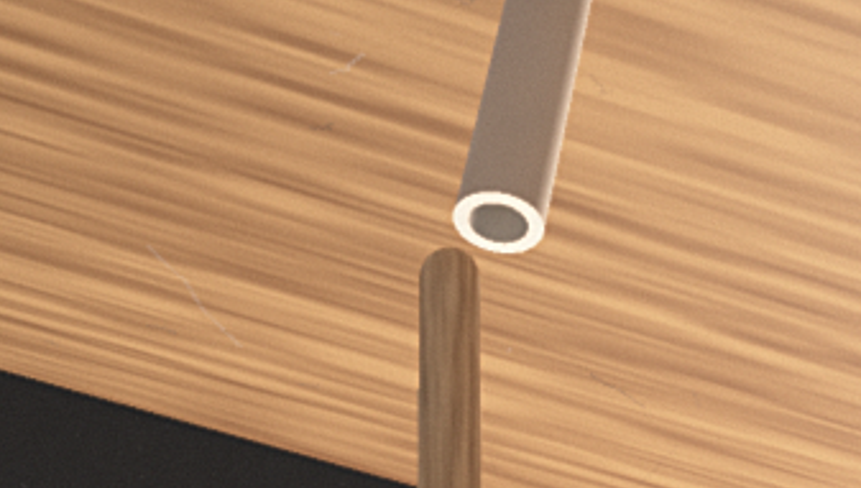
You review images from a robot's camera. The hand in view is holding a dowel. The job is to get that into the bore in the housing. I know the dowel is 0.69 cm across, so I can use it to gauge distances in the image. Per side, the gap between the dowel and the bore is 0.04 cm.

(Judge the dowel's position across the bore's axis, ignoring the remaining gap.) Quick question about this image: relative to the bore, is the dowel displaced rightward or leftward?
It's displaced leftward.

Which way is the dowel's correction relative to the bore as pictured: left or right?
Right

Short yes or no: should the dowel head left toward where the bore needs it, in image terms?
No

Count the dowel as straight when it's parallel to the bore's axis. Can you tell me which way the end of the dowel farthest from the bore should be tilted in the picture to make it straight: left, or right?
Left

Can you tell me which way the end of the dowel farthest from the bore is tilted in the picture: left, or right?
Right

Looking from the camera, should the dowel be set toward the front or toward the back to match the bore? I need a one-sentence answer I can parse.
It should be set toward the back.

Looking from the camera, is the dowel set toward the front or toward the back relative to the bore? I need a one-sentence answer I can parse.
It is set toward the front.
